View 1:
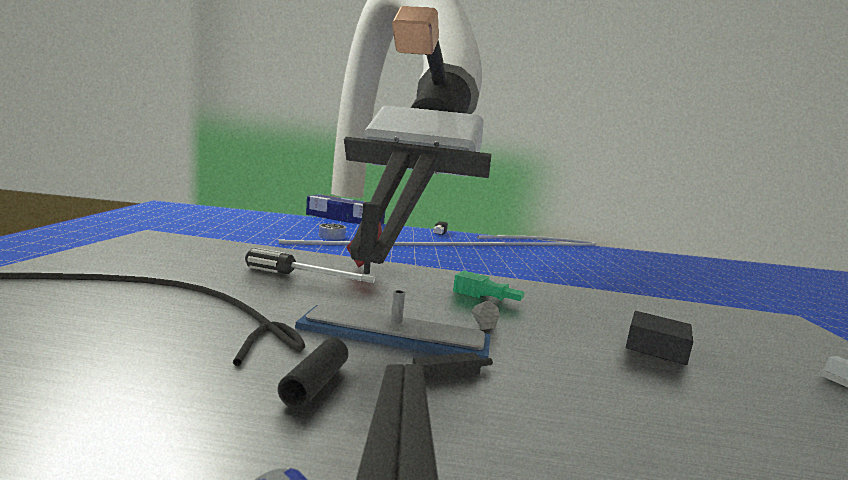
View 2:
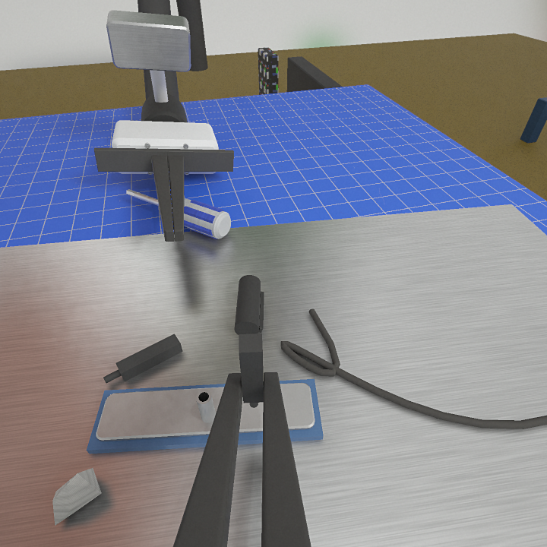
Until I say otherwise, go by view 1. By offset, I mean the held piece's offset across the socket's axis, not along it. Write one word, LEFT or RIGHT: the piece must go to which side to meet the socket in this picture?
RIGHT
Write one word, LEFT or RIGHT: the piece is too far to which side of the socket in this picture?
LEFT
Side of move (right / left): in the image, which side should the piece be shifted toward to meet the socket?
Right
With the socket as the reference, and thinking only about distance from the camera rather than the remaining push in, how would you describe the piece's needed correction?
Closer to the camera
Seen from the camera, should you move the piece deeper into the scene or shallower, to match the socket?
Shallower
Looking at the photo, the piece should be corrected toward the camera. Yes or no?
Yes
